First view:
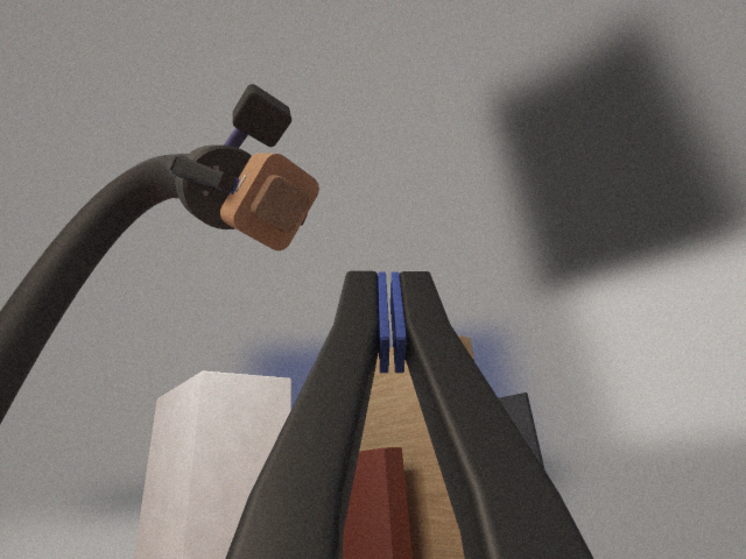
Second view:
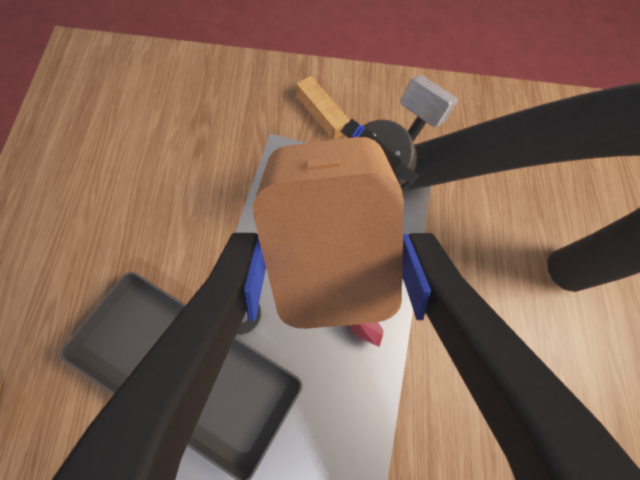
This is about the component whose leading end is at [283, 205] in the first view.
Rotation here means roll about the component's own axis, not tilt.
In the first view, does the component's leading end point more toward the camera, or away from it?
toward
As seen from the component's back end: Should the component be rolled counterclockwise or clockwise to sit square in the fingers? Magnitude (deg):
clockwise, 7.1°
